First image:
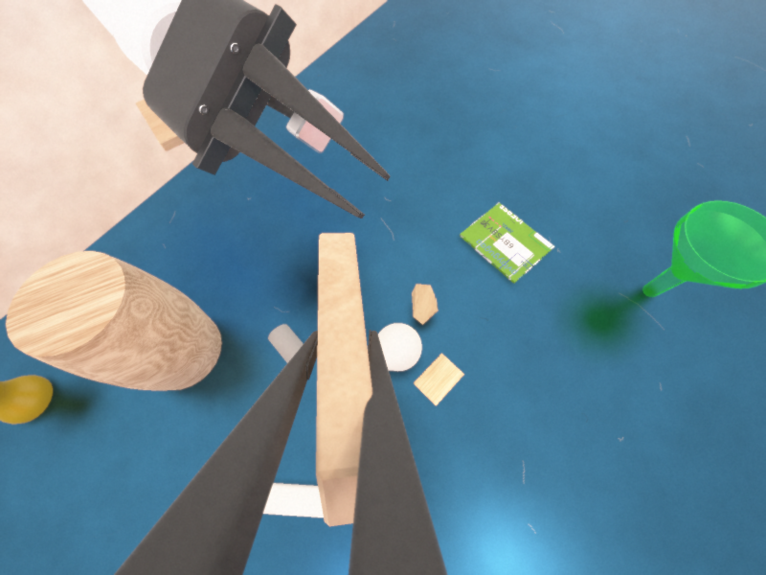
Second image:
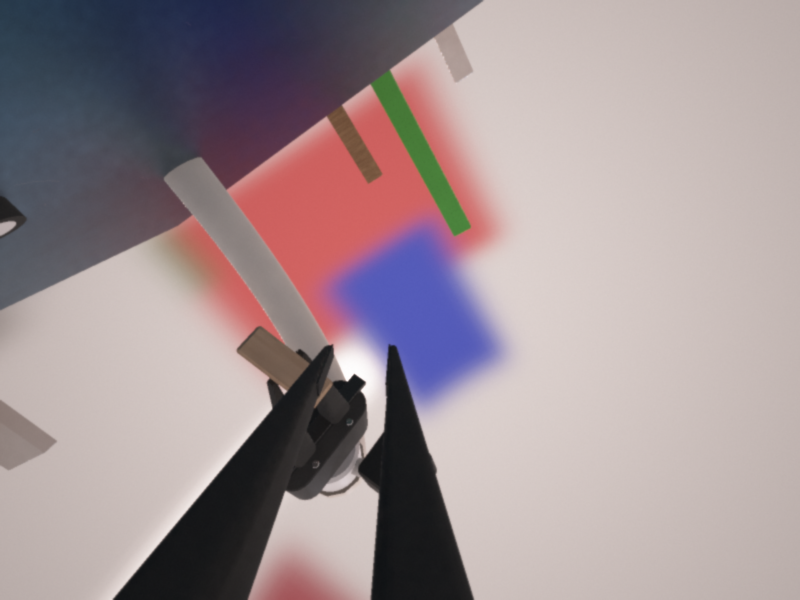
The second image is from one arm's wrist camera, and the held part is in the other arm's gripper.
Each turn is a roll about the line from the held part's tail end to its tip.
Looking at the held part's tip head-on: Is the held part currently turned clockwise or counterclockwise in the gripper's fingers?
Counterclockwise

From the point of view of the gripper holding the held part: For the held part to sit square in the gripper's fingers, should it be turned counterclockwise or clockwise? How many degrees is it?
Counterclockwise, 4 degrees

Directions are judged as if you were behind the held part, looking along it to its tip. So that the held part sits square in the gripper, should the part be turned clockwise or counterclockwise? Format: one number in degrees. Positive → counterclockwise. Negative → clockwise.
4

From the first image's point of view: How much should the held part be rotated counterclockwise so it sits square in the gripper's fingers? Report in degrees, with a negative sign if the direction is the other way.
4
